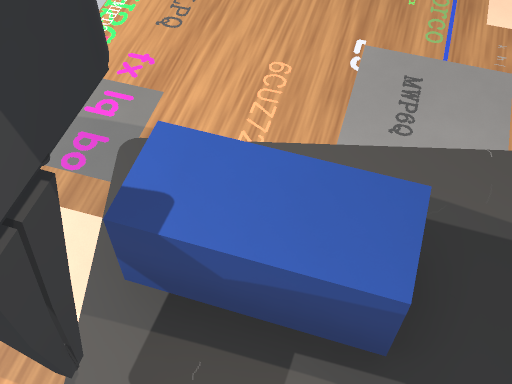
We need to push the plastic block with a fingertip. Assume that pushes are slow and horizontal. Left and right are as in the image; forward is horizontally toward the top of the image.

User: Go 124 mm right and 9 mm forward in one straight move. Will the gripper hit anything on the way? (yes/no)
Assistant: no
